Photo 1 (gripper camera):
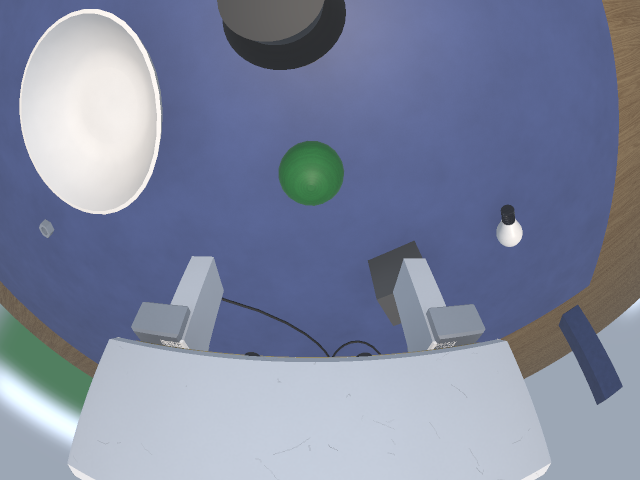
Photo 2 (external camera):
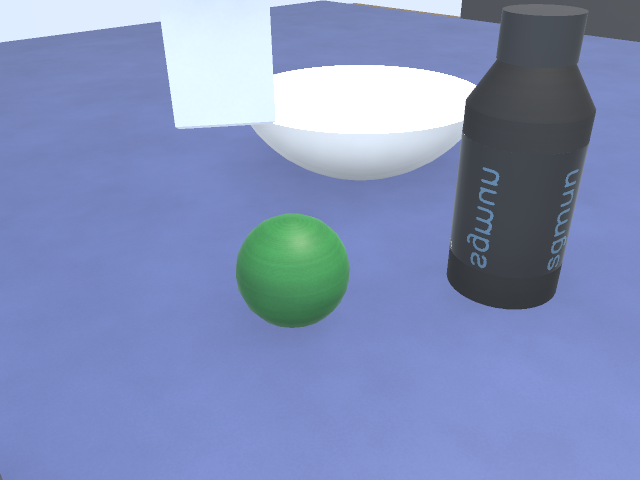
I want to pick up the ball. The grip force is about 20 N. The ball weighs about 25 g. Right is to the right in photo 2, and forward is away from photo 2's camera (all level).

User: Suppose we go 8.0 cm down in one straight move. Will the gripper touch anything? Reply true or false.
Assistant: true
